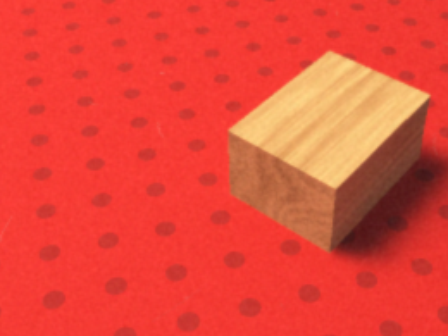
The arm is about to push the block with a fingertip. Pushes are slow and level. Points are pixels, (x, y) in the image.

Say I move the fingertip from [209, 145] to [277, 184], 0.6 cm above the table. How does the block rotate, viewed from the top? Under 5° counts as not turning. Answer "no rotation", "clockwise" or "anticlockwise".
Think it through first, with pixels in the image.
In the image, it goes mostly right.
The center of mass is at [329, 144]. Projected to the push's height, it's at [327, 165].
The push's line passes below the center of mass.
Pushing right, below the center of mass, turns it counterclockwise.
Answer: anticlockwise
